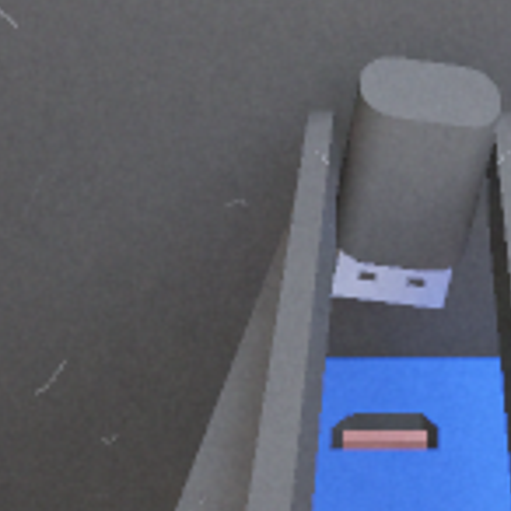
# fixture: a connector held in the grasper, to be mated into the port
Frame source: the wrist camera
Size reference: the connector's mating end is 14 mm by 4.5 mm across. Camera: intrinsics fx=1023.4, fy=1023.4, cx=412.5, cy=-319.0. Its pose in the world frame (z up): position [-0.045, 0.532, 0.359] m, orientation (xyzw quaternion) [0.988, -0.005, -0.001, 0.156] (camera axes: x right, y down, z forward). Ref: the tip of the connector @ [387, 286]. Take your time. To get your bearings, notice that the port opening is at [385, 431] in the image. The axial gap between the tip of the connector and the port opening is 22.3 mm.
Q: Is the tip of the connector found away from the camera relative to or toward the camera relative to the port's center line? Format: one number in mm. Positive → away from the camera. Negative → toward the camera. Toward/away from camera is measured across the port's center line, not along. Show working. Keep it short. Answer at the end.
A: Leading end at [387, 286], port at [385, 431]
Gap along the axis ≈ 22.3 mm
Pushed straight in, it lands at [389, 415]
Its miss has a component of 16.1 px away from the camera
Scale that way ≈ 7.51 px/mm
Offset = 16.1 / 7.51 = 2.1 mm
Answer: 2.1
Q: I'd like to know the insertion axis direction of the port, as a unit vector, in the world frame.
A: [0.00, -1.00, 0.00]
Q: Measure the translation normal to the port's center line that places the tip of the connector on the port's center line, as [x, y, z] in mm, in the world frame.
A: [-0.6, 0.0, 2.2]
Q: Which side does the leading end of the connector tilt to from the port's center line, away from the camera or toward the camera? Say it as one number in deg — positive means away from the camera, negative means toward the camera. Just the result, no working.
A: 4
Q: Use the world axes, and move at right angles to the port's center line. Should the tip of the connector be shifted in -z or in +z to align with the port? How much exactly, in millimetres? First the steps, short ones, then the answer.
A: Move right ≈ -0.7 mm, along [1.00, 0.00, -0.05]
Move away from the camera ≈ -2.1 mm, along [-0.05, 0.00, -1.00]
z: -0.7 × -0.05 + -2.1 × -1.0 = 2.1 mm
Answer: 2.1 mm +z
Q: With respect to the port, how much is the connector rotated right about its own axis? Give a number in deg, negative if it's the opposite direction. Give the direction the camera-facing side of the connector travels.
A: 0
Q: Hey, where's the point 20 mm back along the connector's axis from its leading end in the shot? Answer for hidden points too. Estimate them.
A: [413, 169]
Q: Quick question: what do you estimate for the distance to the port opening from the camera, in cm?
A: 16.7 cm
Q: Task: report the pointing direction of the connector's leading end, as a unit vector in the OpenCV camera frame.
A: [-0.17, 0.92, 0.36]
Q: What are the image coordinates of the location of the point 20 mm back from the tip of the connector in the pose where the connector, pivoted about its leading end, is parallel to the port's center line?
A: [384, 159]
